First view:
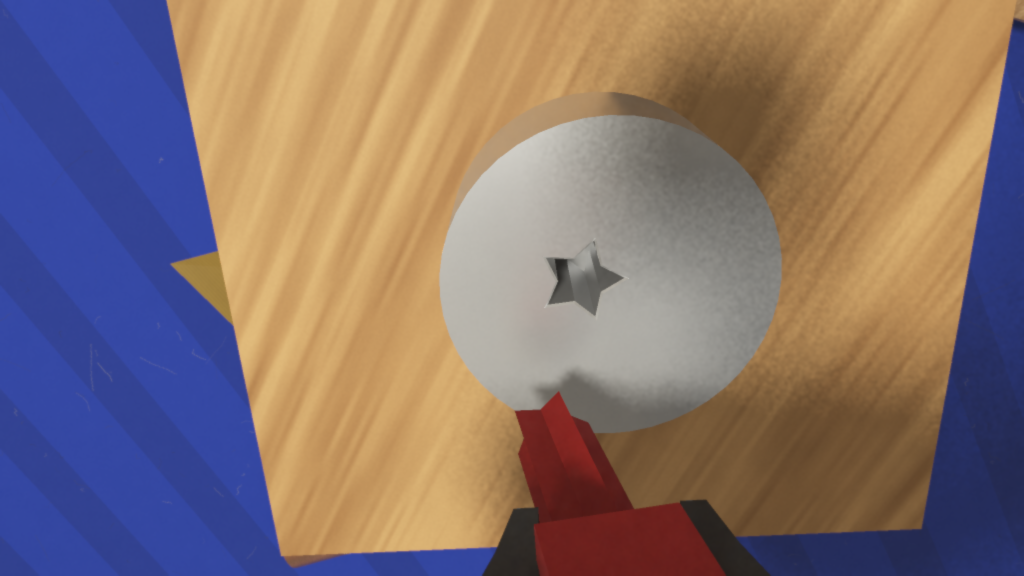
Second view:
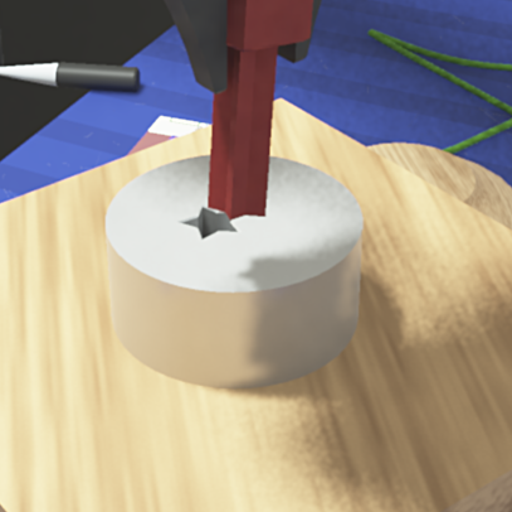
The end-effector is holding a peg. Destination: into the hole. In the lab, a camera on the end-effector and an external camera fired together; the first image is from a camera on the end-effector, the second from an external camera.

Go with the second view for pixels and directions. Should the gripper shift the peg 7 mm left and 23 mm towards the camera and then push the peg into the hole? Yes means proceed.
No. That move goes the wrong way. Swing the peg's rear end 4° left and 9° towards the camera, pivoting on its tip. Shift the peg 7 mm left and 23 mm away from the camera. Then slide it straight in.
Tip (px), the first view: (548, 427)
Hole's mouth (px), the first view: (581, 280)
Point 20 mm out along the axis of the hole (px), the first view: (591, 321)
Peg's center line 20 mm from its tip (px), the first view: (571, 481)
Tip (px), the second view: (238, 208)
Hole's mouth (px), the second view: (212, 221)
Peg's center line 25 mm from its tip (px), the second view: (244, 113)
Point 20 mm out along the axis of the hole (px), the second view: (211, 157)
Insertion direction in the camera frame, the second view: [0.05, 0.85, 0.53]
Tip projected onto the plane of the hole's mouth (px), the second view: (239, 270)
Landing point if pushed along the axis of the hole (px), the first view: (544, 381)
